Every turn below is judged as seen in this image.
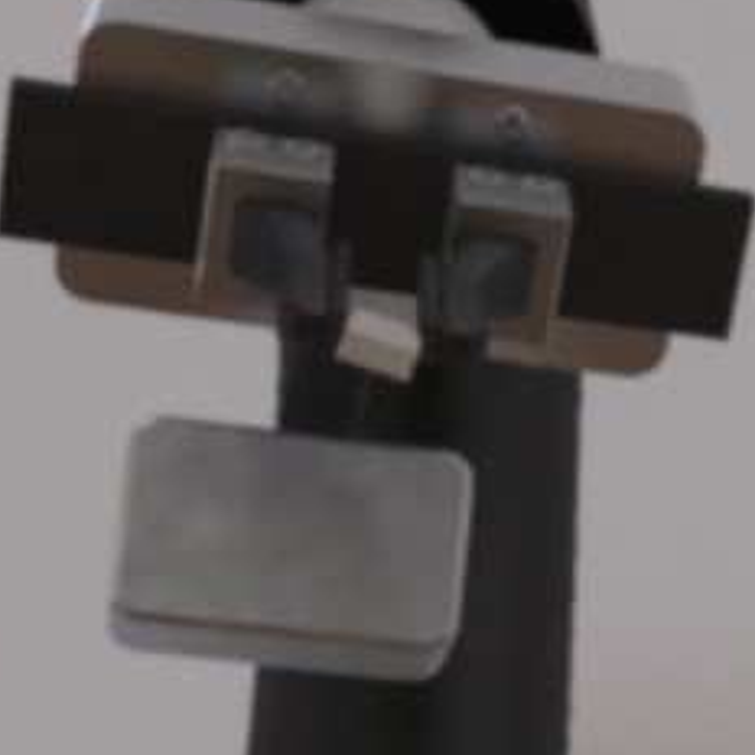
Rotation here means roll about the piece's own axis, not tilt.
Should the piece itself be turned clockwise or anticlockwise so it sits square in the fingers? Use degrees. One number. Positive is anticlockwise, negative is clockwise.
11.4
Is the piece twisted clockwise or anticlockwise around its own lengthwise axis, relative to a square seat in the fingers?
Clockwise
